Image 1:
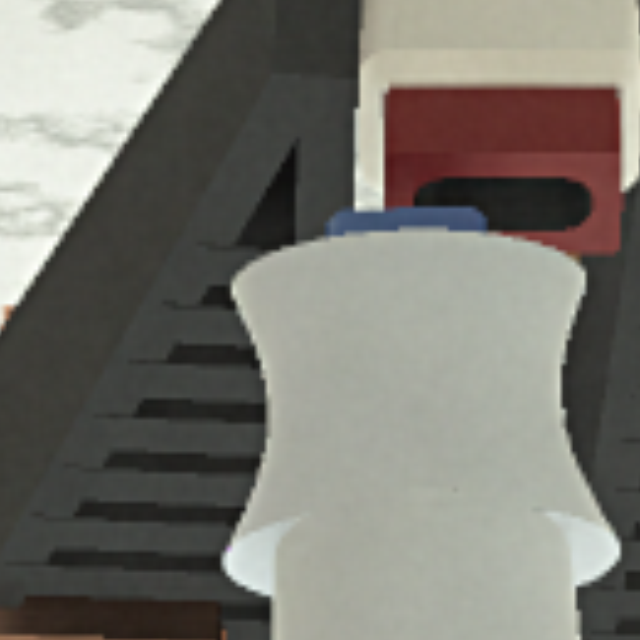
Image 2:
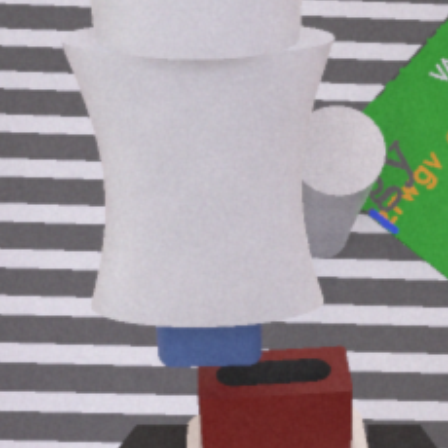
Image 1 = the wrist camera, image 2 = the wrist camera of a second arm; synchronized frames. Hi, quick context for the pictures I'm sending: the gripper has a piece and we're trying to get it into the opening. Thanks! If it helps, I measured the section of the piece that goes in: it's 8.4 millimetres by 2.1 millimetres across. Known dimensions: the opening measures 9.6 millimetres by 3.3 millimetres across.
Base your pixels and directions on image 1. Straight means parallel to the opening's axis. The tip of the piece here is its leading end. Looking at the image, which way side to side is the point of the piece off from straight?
Left
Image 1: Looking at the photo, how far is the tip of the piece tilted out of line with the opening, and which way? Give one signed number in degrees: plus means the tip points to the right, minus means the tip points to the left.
-2°
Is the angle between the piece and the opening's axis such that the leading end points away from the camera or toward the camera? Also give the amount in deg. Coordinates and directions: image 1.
0°
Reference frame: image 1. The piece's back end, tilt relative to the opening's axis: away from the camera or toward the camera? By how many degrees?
0°
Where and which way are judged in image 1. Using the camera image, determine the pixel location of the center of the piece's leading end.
(406,223)
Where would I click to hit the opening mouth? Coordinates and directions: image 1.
(503,204)
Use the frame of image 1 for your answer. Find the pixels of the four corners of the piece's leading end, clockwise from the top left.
(330,209), (481,205), (480,237), (332,241)
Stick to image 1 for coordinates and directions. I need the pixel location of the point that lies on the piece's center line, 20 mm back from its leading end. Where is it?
(418,467)
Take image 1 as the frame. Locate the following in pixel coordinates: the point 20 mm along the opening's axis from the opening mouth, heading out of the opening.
(509,444)
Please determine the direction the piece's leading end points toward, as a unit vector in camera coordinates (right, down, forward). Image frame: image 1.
[-0.04, -0.74, 0.67]
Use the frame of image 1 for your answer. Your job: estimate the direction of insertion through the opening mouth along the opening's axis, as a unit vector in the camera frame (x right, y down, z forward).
[0.00, -0.74, 0.67]
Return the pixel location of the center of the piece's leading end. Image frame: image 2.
(210,358)
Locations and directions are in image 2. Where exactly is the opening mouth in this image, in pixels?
(273,372)
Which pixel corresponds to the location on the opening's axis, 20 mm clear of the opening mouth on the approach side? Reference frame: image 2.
(264,148)
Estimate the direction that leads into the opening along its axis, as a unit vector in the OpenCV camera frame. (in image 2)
[0.02, 0.80, 0.60]
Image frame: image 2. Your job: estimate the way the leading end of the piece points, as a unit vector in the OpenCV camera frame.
[-0.02, 0.80, 0.60]
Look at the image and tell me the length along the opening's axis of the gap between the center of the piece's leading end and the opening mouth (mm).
1.7
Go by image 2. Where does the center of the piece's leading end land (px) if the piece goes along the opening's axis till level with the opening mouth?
(211,375)
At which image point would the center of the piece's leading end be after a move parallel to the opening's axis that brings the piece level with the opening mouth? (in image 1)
(406,205)
